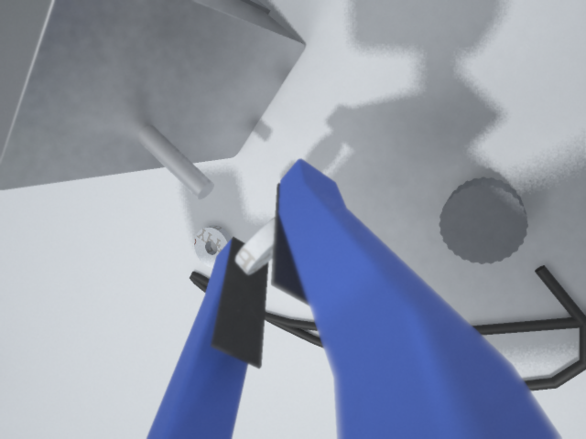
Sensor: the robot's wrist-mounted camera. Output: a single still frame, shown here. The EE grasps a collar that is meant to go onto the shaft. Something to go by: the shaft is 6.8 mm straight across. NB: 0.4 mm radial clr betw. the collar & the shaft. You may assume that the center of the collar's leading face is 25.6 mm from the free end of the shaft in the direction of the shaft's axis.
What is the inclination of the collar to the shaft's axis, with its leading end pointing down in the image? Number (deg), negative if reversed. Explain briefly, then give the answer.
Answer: Leading end at (265,233)
10 mm back along its center line: (290,261)
If it were straight, that would be at (292,259)
The difference has a component of 2.4 px down in the image
At about 3.81 px/mm, that's 2.4 / 3.81 = 0.6 mm
Its tail end leans asin(0.6 / 10) = 3° that way, so its leading end points up in the image
So: -3
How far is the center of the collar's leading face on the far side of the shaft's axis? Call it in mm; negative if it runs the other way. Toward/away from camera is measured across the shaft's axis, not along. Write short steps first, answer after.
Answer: Leading end at (265,233), shaft at (206,191)
Gap along the axis ≈ 25.6 mm
Pushed straight on, it lands at (200,171)
Its miss has a component of 17.6 px towards the camera
Scale that way ≈ 1.35 px/mm
Offset = 17.6 / 1.35 = 13.0 mm
So: -13.0
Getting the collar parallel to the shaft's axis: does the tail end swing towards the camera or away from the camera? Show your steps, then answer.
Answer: If it were straight, the collar would be seen about 78° from end-on
It's seen about 80° from end-on
Its tail end leans 80 - 78 = 2° away from the camera, so its leading end points towards the camera
So: towards
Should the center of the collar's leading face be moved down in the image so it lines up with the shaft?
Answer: yes
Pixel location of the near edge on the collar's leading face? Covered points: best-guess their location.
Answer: (260,228)
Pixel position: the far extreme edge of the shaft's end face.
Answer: (209,194)
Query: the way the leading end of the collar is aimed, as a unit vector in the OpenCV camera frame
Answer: [-0.68, -0.72, 0.15]
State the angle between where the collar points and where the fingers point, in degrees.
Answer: 58
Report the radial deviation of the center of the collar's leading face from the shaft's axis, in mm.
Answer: 13.4
